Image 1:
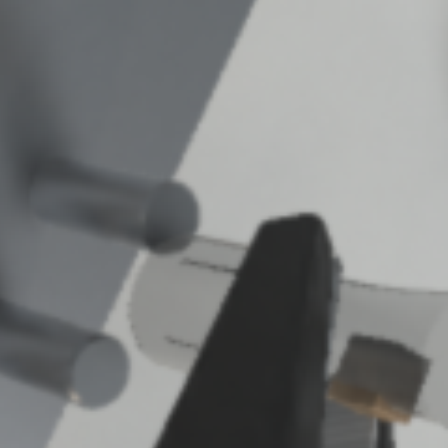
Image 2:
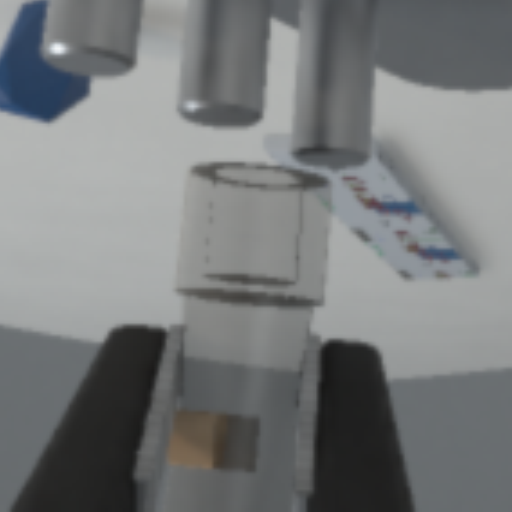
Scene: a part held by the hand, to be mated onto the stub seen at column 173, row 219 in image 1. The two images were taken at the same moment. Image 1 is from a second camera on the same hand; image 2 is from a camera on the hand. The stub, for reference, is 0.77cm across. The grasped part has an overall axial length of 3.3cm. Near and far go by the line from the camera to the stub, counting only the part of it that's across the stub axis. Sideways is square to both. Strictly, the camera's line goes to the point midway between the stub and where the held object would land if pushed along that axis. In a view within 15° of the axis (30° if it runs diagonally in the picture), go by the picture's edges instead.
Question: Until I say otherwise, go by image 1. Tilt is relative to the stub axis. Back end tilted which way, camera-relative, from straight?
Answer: Away from the camera.

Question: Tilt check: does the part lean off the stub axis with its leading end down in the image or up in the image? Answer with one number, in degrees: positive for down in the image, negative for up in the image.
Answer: 1

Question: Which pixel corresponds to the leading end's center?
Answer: (181, 301)

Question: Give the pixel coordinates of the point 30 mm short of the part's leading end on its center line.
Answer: (434, 354)

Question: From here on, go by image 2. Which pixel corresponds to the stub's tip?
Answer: (330, 161)

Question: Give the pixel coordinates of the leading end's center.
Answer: (259, 176)

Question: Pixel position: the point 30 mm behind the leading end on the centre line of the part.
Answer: (231, 490)

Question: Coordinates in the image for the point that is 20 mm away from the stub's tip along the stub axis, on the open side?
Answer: (317, 362)

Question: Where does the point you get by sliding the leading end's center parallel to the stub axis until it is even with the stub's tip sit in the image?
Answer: (261, 146)

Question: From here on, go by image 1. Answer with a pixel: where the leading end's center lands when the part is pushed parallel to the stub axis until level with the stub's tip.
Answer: (161, 295)

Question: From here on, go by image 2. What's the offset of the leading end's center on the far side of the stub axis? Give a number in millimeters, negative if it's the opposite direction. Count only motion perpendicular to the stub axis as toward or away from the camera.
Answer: -4

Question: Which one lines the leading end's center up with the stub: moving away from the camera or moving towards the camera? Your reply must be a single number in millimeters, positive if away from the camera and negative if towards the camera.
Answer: 4
